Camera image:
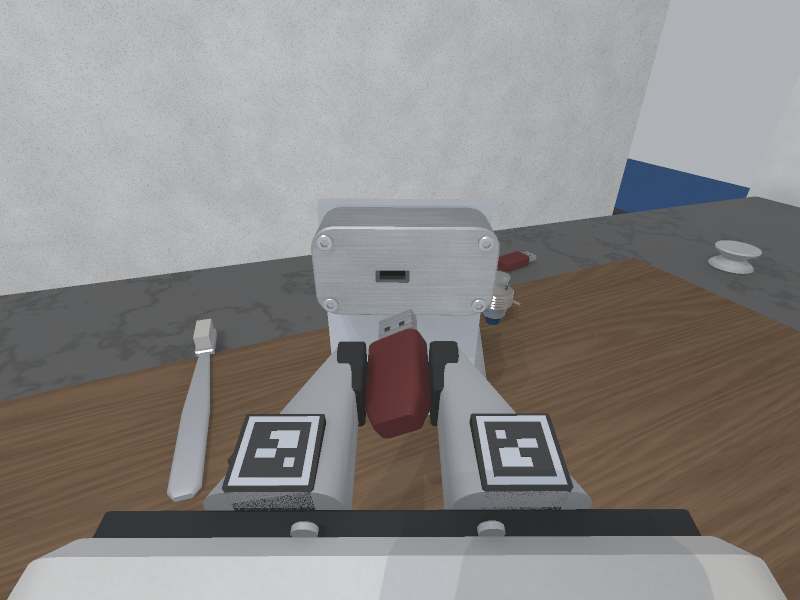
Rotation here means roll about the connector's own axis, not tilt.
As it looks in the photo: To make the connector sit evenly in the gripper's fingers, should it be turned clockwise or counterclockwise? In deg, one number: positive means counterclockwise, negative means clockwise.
-28

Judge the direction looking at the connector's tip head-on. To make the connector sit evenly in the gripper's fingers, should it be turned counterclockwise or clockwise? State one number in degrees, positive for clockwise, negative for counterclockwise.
-28
